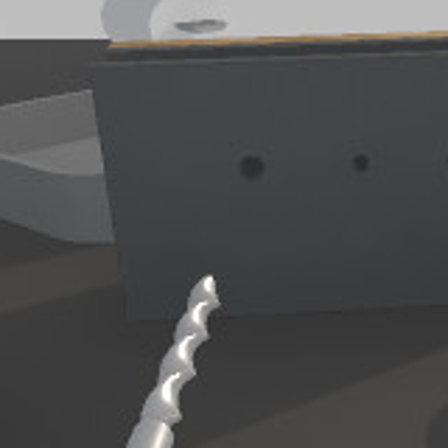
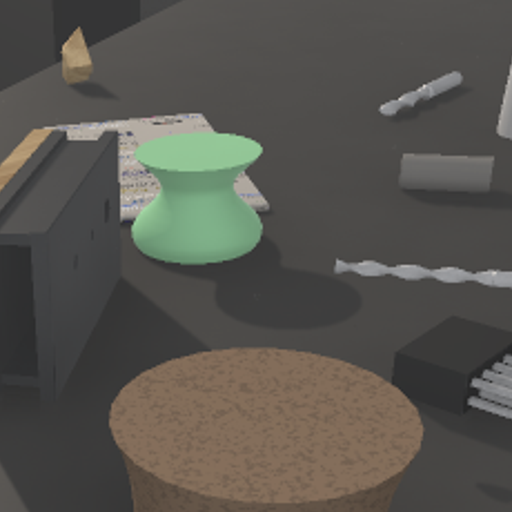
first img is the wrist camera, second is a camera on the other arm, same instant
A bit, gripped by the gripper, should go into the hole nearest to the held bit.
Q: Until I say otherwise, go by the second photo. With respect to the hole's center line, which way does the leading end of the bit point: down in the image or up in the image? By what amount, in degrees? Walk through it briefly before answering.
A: Leading end at (335, 266)
30 mm back along its center line: (470, 276)
If it were straight, that would be at (470, 272)
The difference has a component of 4.5 px down in the image
At about 4.33 px/mm, that's 4.5 / 4.33 = 1.0 mm
Its tail end leans asin(1.0 / 30) = 2° that way, so its leading end points up in the image
Answer: 2° up
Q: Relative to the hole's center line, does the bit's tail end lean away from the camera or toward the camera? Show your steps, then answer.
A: If it were straight, the bit would be seen about 89° from end-on
It's seen about 87° from end-on
Its tail end leans 89 - 87 = 2° toward the camera, so its leading end points away from the camera
Answer: toward
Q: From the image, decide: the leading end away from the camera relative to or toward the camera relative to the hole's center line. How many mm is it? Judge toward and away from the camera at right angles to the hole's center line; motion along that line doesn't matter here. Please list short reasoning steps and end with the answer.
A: The second photo: leading end at (335, 266), hole at (75, 262)
The first photo: leading end at (209, 289), hole at (252, 168)
Let g be the gap along the axis, d the offset away from the second photo's camera, and s the offset downward in the second photo
s ≈ -1.9 mm
In the second photo it looks 62.8 mm out along the axis: 0.97 g + 0.23 d = 62.8
In the first photo it looks -1.8 mm across the axis (right is positive): 0.99 d - 0.1 s = -1.8
Solving: g = 65.2 mm, d = -2.0 mm
Answer: 2.0 mm toward
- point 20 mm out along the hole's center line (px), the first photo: (244, 201)
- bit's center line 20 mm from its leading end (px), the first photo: (181, 363)
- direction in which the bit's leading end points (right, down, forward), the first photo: [-0.04, -0.44, 0.90]
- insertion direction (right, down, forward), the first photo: [-0.09, -0.42, 0.90]
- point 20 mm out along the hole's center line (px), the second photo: (151, 265)
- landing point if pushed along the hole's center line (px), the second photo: (74, 255)
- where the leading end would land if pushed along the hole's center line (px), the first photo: (244, 154)
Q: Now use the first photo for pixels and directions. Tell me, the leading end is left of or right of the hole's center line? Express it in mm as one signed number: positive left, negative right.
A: 1.1
